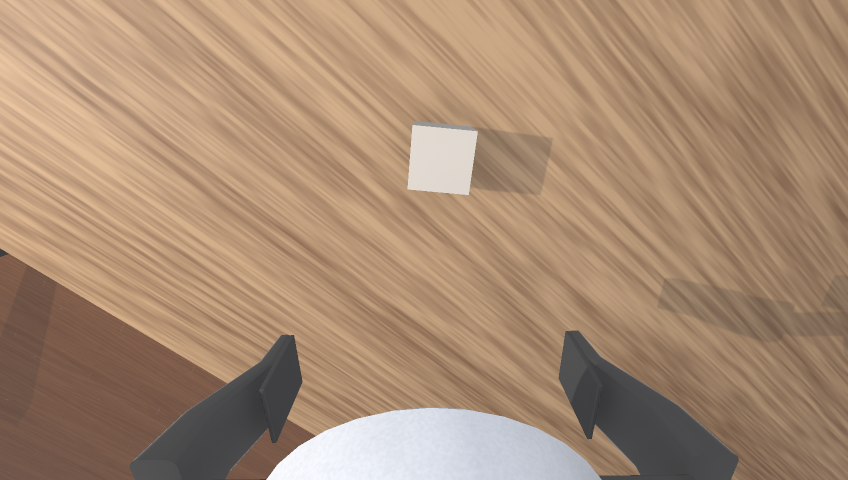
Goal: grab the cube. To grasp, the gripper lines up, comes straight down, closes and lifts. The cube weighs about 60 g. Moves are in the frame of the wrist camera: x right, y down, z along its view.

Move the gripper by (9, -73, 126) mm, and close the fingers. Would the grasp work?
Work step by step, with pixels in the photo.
Open fingertips: (368, 206) and (508, 203)
Their height above the table: 12 mm
Way in: clear.
Between the pads: nothing. They close 3 mm to the side of it.
Answer: No.

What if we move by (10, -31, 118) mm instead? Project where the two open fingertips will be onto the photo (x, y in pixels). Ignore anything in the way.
(369, 262) and (513, 259)

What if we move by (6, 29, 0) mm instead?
(312, 431) and (575, 427)

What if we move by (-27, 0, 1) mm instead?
(232, 357) and (492, 353)

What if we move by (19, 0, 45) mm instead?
(364, 330) and (564, 327)

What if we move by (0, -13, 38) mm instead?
(324, 308) and (532, 305)

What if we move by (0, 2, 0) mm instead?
(298, 364) and (561, 360)

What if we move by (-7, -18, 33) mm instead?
(307, 300) and (521, 296)
